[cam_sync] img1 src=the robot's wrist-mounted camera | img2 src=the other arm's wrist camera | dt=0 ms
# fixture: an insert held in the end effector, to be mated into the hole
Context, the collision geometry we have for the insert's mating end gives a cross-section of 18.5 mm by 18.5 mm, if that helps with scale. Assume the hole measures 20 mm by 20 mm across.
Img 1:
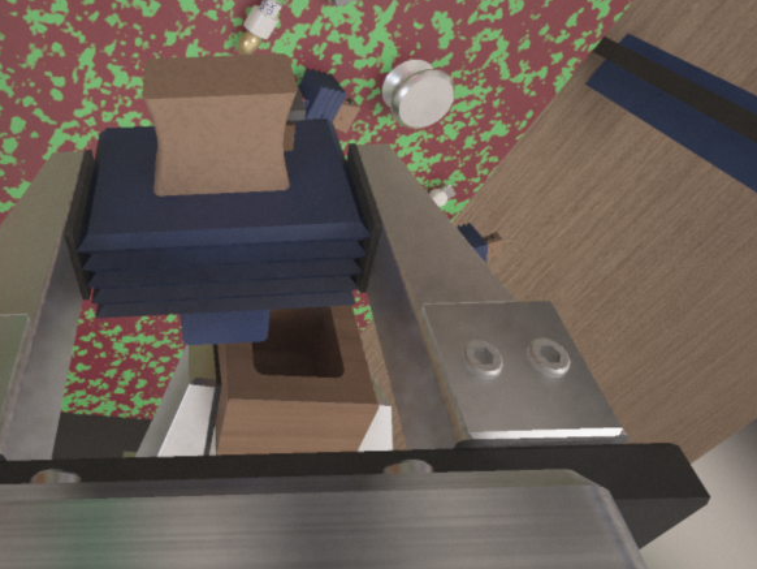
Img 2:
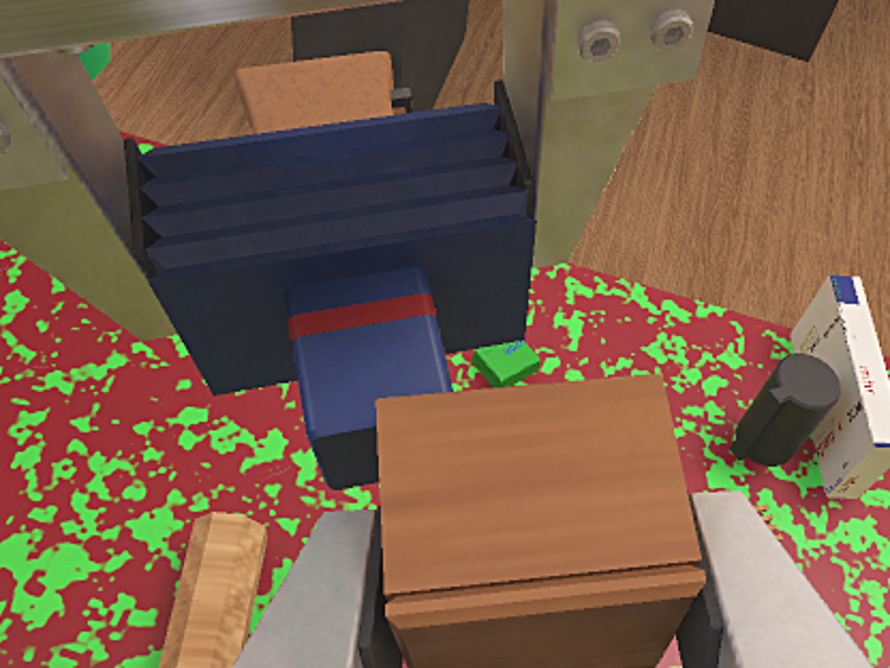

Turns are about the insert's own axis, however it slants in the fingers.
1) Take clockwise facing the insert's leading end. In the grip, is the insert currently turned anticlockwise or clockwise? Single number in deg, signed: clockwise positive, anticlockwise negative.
2
